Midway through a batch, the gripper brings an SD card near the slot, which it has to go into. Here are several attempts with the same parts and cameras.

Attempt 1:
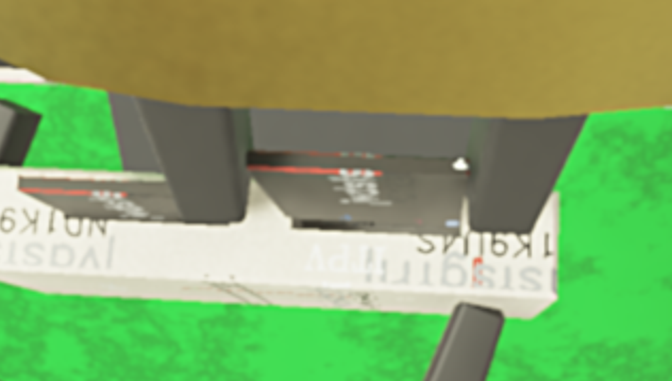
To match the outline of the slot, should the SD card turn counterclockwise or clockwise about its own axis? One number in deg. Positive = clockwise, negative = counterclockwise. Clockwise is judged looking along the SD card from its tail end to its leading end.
0
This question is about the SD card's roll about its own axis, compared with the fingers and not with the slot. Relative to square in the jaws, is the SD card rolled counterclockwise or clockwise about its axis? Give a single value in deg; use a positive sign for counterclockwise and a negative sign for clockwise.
-1
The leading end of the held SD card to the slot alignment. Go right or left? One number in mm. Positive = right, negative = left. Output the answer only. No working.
0
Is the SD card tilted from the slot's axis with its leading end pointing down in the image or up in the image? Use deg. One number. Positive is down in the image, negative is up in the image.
0
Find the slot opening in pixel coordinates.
(376, 223)
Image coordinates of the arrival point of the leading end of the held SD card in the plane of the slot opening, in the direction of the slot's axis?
(375, 223)
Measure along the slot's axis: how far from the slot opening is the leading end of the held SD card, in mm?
Can't tell exactly from nearly end-on: about 4 to 19 mm. A look from the side would help.

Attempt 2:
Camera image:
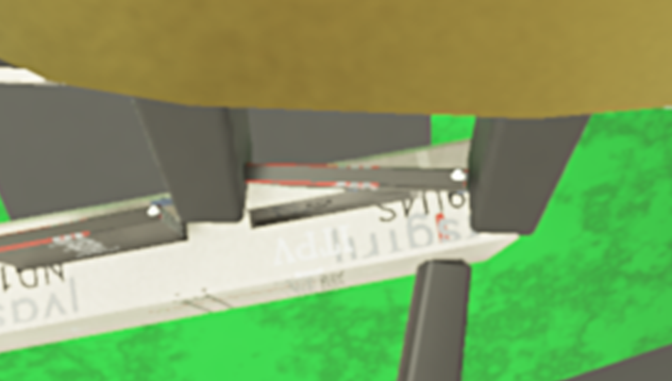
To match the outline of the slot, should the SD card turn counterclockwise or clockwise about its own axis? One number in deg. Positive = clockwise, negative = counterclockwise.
-13
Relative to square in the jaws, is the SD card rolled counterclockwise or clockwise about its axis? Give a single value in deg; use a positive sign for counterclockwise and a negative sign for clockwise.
0
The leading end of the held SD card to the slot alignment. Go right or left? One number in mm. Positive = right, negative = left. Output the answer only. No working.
-7
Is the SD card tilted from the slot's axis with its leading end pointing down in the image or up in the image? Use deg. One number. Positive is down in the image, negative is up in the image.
-8
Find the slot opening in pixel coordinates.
(333, 203)
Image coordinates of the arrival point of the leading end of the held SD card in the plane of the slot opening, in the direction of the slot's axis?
(379, 193)
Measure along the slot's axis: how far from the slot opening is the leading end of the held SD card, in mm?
Can't tell exactly from nearly end-on: about 4 to 20 mm. A look from the side would help.
